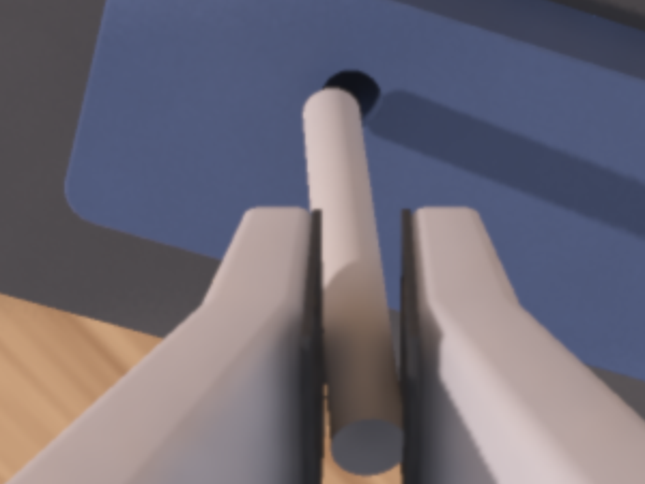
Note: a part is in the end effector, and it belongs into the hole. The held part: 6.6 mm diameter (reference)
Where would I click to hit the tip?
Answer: (331, 114)
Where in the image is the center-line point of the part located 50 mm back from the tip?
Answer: (362, 387)
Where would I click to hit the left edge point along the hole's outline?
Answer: (319, 98)
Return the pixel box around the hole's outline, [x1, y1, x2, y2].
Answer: [320, 69, 382, 129]
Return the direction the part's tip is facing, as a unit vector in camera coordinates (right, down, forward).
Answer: [-0.08, -0.62, 0.78]
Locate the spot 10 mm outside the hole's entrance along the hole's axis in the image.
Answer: (350, 126)
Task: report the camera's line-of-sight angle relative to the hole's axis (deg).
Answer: 17 degrees
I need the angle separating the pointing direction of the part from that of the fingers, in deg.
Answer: 12 degrees
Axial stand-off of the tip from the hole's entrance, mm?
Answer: 5.9 mm
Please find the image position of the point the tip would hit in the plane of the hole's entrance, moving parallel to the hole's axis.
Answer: (332, 99)
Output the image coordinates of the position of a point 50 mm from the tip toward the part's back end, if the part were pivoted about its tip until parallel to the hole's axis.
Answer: (318, 293)
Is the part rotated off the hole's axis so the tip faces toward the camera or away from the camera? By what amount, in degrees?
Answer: Toward, 11 degrees
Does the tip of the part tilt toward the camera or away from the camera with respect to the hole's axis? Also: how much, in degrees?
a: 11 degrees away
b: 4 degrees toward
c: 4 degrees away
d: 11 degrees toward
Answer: d
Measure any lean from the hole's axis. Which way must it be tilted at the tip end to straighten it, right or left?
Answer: right
